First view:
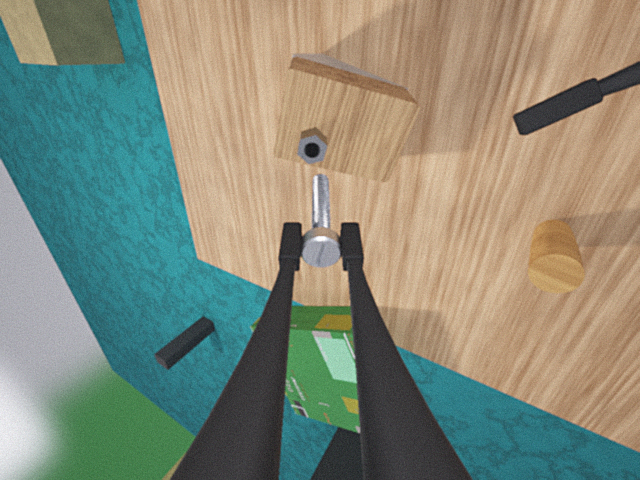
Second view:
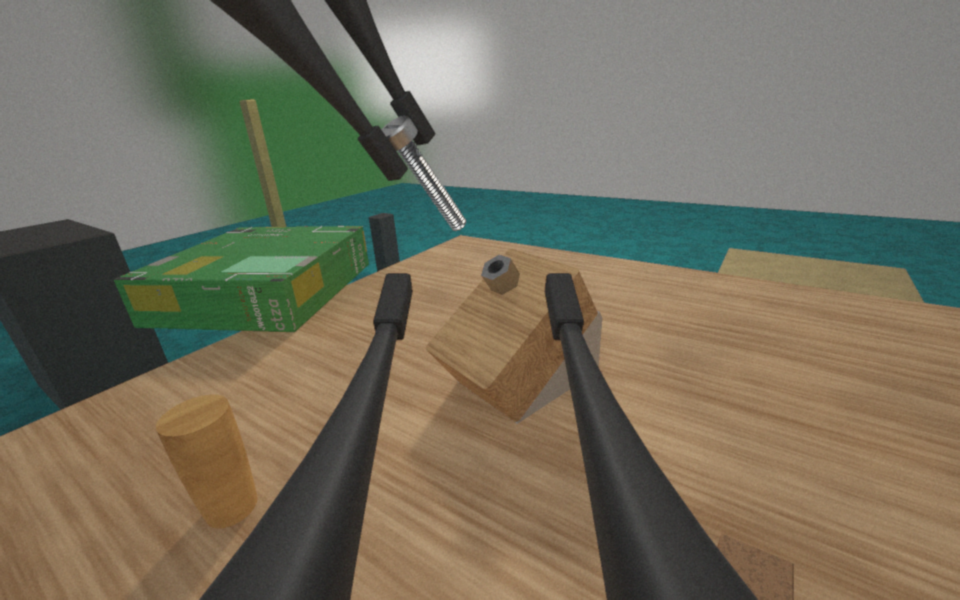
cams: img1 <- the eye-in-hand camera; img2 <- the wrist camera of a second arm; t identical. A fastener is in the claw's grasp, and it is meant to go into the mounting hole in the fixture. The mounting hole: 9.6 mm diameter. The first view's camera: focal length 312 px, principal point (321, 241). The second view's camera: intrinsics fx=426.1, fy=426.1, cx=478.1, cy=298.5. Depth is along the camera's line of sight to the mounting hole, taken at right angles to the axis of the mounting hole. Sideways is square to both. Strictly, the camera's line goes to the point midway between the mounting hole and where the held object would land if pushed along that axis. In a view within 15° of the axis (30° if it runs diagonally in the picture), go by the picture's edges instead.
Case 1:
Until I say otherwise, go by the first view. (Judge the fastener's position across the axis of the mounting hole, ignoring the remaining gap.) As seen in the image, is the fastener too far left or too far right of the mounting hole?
Too far right
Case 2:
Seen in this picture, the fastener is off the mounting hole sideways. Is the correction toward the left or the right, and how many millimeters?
Toward the left, 5.0 mm
